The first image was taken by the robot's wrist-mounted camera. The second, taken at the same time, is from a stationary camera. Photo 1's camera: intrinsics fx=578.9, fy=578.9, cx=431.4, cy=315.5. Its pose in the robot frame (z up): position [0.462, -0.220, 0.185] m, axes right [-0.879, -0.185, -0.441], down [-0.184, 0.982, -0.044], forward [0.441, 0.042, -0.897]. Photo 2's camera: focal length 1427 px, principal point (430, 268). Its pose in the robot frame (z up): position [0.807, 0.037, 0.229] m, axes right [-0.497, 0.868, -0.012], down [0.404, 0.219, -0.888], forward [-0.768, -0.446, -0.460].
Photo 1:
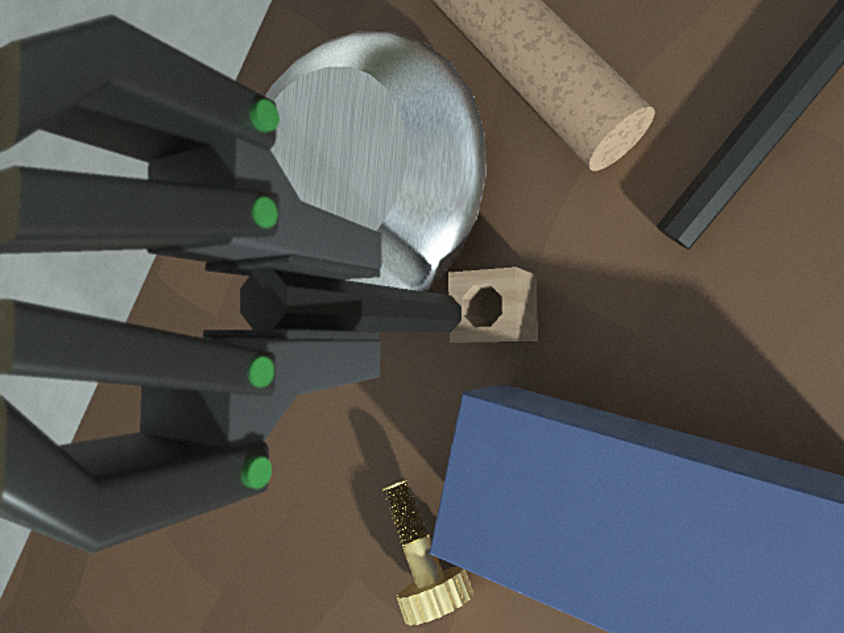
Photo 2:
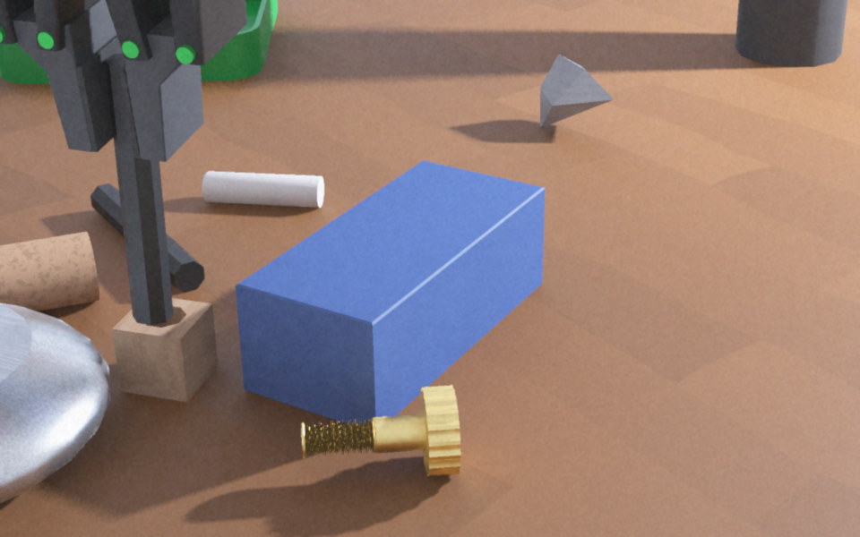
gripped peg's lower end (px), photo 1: (444, 313)
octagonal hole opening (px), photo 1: (482, 305)
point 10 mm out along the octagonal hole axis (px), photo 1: (469, 303)
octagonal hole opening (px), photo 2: (163, 316)
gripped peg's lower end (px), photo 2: (153, 315)
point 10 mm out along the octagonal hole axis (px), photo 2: (159, 286)
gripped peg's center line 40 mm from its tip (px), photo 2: (140, 189)
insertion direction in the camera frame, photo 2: [0.01, 0.89, 0.46]
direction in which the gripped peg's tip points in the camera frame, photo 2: [0.00, 0.89, 0.46]
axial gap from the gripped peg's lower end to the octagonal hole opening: 5.9 mm
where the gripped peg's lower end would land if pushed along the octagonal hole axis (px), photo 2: (155, 332)
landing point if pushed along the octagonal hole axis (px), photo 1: (452, 314)

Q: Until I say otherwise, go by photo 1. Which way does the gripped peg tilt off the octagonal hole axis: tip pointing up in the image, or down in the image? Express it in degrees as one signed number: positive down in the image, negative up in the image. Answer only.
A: -1

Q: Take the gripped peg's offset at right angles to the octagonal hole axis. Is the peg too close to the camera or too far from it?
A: Too far

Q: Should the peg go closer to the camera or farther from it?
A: Closer
